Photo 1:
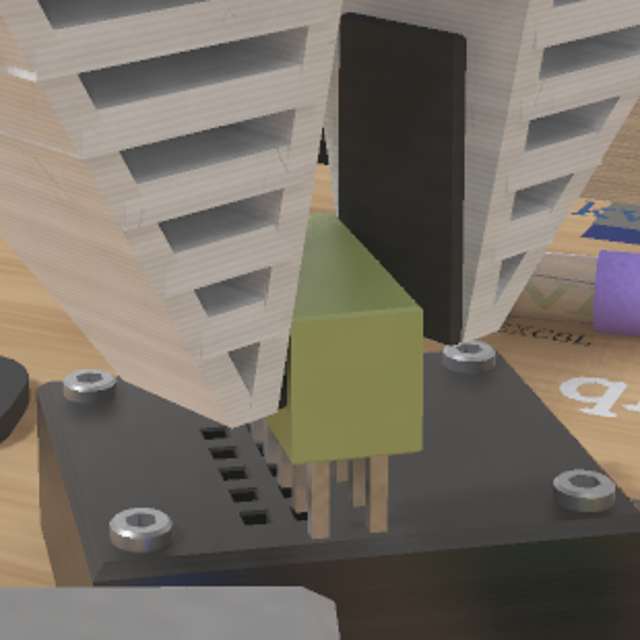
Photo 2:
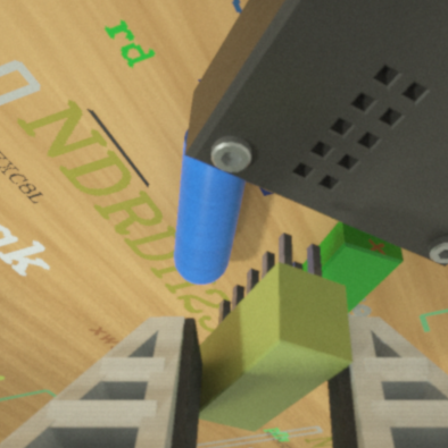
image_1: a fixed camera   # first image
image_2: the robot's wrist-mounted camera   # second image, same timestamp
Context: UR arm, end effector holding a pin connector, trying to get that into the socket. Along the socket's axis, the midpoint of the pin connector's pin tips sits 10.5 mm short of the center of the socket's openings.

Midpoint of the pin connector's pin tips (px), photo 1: (315, 480)
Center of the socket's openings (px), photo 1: (259, 471)
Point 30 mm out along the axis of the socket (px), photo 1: (258, 190)
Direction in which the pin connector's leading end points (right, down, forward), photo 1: [0.02, 0.98, 0.22]
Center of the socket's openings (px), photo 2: (355, 135)
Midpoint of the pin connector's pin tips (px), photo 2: (266, 276)
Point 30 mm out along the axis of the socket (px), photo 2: (380, 302)
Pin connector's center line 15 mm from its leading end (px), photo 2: (266, 357)
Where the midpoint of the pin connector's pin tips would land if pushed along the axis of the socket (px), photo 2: (266, 229)
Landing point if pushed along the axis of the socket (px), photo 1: (315, 587)
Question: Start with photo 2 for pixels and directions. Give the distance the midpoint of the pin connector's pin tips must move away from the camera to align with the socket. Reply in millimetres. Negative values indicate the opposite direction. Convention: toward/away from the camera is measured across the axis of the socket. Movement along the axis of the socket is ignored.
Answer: -20
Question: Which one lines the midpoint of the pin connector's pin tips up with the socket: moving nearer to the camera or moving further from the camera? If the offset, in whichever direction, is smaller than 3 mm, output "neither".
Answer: Nearer
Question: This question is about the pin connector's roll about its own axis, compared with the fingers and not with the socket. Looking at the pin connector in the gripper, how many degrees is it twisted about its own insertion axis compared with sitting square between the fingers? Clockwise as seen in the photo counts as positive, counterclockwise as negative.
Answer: 30°
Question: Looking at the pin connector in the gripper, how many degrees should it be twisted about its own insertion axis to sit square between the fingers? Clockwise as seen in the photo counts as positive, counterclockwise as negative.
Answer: -30°
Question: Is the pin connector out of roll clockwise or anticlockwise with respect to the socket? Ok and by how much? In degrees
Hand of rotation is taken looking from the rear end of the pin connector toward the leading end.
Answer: 1° anticlockwise
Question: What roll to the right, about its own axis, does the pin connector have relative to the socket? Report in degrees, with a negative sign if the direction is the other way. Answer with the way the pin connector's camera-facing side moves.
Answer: -1
